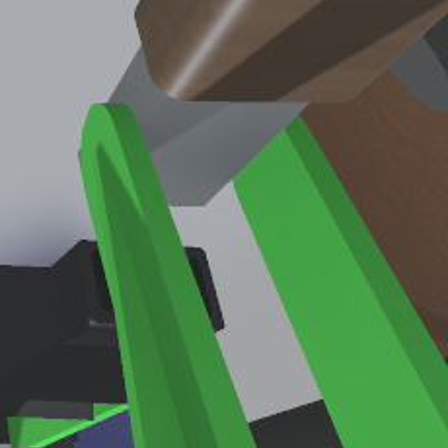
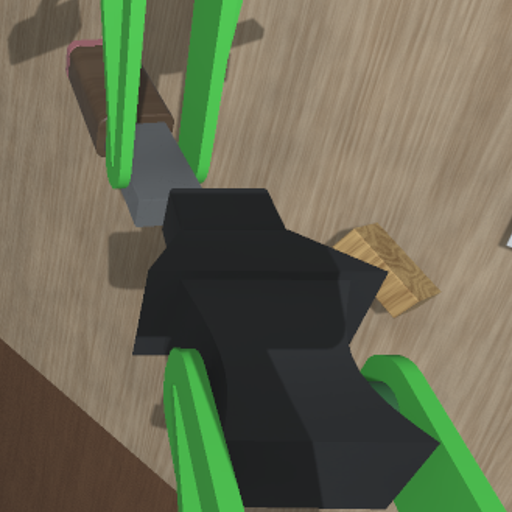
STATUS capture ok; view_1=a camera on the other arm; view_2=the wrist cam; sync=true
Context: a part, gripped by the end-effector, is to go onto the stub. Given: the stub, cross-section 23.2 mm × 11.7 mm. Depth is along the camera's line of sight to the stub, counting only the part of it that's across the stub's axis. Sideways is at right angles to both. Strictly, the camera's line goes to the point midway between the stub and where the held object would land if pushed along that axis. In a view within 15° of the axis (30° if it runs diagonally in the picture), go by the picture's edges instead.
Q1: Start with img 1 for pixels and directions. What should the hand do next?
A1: Tilt the part's tail end 7° right, pivoting on its leading end. Move the part 4.4 mm left and 15.0 mm up in the image. Then guide it straight on.

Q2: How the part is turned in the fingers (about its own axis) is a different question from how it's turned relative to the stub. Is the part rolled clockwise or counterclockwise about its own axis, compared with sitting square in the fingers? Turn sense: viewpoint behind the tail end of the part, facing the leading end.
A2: Counterclockwise

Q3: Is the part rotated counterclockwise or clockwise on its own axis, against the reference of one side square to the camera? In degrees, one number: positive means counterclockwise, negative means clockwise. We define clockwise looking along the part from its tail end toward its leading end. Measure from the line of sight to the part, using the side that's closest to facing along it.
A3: 30
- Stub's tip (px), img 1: (140, 177)
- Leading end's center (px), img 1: (150, 283)
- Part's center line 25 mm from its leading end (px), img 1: (102, 314)
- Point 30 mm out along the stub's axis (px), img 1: (99, 230)
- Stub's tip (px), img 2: (170, 211)
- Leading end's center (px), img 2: (213, 210)
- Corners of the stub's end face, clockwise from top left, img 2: (139, 199), (208, 195), (200, 222), (134, 227)
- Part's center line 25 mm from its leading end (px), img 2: (233, 268)
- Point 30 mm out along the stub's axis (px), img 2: (200, 273)
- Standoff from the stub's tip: 19.0 mm
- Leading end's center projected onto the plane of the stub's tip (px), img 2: (192, 173)
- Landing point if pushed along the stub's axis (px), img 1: (183, 253)

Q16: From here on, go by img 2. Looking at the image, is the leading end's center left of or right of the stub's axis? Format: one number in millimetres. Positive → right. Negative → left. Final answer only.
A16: 11.5

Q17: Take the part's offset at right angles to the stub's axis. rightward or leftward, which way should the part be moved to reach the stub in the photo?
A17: leftward
